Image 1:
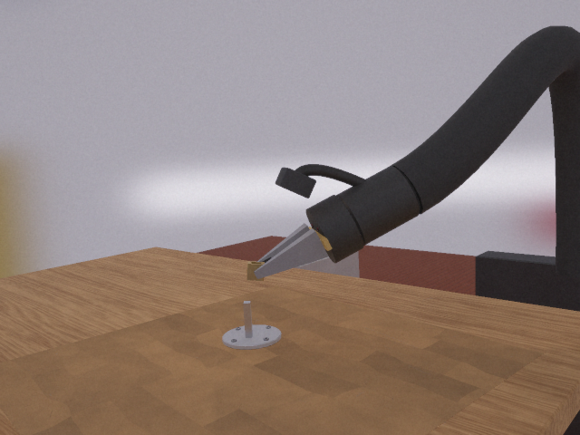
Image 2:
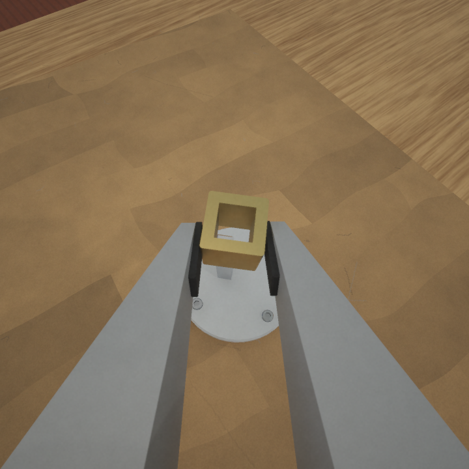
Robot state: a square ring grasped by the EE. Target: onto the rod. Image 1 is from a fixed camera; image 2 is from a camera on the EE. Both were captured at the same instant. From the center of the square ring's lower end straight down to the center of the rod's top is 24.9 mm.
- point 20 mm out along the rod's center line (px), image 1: (245, 285)
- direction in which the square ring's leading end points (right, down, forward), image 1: [-0.05, 1.00, 0.06]

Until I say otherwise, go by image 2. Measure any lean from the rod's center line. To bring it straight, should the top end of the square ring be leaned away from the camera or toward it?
Lean it 7 degrees away from the camera.
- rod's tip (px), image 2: (223, 241)
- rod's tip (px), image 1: (246, 301)
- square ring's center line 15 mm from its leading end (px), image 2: (234, 227)

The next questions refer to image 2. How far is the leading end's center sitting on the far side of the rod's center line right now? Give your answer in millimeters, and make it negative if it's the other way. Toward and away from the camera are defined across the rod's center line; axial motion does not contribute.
-12.4
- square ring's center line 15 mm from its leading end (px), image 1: (256, 266)
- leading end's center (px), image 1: (255, 279)

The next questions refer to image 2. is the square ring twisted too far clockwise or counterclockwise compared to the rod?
counterclockwise

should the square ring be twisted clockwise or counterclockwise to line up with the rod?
clockwise
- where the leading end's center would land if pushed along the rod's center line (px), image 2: (232, 266)
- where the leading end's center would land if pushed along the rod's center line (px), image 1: (256, 299)
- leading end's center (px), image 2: (232, 242)

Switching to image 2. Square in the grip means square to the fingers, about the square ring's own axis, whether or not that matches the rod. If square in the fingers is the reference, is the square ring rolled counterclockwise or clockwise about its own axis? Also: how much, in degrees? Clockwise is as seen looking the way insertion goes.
clockwise, 8°
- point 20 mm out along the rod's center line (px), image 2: (221, 220)
